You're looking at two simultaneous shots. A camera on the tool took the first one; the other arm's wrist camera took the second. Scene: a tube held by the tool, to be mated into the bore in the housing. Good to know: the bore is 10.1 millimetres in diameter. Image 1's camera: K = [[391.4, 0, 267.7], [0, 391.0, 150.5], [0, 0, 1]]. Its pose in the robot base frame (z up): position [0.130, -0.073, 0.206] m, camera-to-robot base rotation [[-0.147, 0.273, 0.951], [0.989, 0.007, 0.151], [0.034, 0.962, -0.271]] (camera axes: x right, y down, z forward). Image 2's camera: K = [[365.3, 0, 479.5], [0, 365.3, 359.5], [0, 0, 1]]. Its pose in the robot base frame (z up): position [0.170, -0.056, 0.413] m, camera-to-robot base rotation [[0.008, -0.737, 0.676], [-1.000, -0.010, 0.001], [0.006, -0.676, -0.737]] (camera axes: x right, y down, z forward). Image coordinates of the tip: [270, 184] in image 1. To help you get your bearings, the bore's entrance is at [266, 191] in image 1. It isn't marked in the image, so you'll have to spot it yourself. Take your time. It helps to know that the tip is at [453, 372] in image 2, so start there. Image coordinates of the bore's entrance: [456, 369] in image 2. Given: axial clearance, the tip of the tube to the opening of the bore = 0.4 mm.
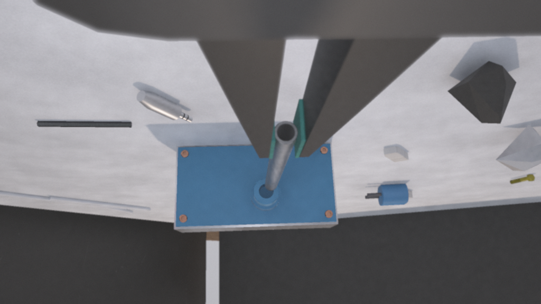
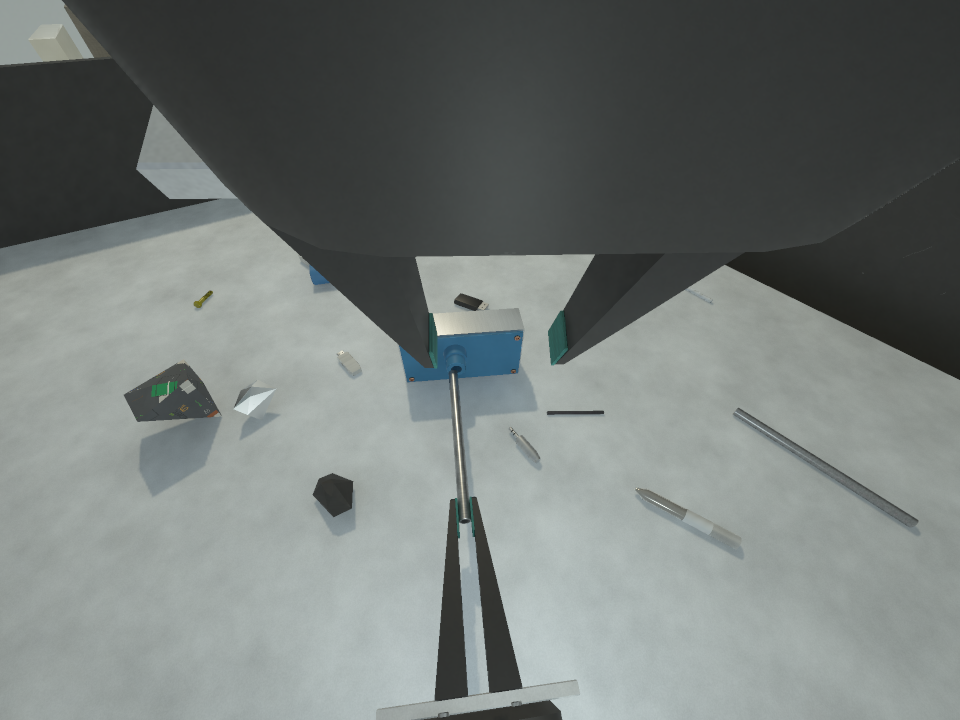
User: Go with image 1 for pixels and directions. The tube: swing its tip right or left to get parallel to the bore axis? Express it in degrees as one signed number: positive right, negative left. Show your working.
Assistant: Tip at [270, 184]
50 mm back along its center line: [274, 173]
If it were straight, that would be at [274, 168]
The difference has a component of 0.0 px right
At about 1.79 px/mm, that's 0.0 / 1.79 = 0.0 mm
Its rear end leans asin(0.0 / 50) = 0° that way
=> 0

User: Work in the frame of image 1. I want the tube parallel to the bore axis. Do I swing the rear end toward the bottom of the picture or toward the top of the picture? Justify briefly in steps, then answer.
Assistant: Tip at [270, 184]
50 mm back along its center line: [274, 173]
If it were straight, that would be at [274, 168]
The difference has a component of 5.1 px toward the bottom of the picture
At about 1.75 px/mm, that's 5.1 / 1.75 = 2.9 mm
Its rear end leans asin(2.9 / 50) = 3° that way, so its tip points toward the top of the picture
=> up

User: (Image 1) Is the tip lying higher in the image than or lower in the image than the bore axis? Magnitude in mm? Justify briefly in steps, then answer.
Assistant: Tip at [270, 184], bore at [266, 191]
Gap along the axis ≈ 0.4 mm
Pushed straight in, it lands at [270, 184]
Its miss has a component of 6.2 px toward the top of the picture
Scale that way ≈ 1.45 px/mm
Offset = 6.2 / 1.45 = 4.3 mm
=> higher, 4.3 mm

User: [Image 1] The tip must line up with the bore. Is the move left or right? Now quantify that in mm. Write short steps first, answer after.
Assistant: Tip at [270, 184], bore at [266, 191]
Gap along the axis ≈ 0.4 mm
Pushed straight in, it lands at [270, 184]
Its miss has a component of 4.6 px right
Scale that way ≈ 1.47 px/mm
Offset = 4.6 / 1.47 = 3.1 mm
=> left, 3.1 mm
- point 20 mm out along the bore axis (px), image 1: [267, 185]
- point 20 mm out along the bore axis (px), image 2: [457, 386]
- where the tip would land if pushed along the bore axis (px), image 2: [453, 372]

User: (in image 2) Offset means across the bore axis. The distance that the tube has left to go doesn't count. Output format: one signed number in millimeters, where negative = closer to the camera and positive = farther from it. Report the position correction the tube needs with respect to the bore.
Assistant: -4.1

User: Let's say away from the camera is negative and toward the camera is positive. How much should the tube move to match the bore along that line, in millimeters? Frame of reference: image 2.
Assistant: +4.1 mm
